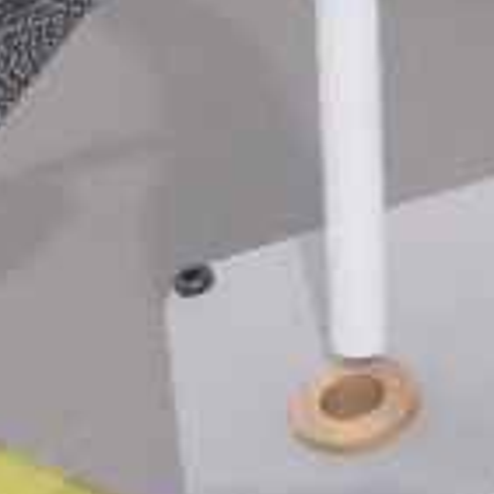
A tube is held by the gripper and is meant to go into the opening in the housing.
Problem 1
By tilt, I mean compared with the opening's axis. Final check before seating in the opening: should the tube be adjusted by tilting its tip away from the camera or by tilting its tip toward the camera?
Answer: It should be adjusted by tilting its tip 9° away from the camera.

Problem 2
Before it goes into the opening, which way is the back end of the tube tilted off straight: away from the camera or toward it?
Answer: The back end is tilted 9° away from the camera.

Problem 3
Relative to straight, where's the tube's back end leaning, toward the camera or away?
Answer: It's leaning away from the camera.

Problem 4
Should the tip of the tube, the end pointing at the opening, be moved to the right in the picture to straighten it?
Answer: Yes

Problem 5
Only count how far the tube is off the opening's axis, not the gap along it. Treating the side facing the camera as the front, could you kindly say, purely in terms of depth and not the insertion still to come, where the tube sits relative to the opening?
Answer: Behind it

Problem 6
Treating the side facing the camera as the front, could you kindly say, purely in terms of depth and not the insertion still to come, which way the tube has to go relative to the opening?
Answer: Toward the front

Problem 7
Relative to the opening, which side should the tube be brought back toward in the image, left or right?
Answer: Left

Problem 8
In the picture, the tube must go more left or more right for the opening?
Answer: More left

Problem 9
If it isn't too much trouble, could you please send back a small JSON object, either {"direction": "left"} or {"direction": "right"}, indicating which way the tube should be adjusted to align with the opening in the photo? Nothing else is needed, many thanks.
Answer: {"direction": "left"}
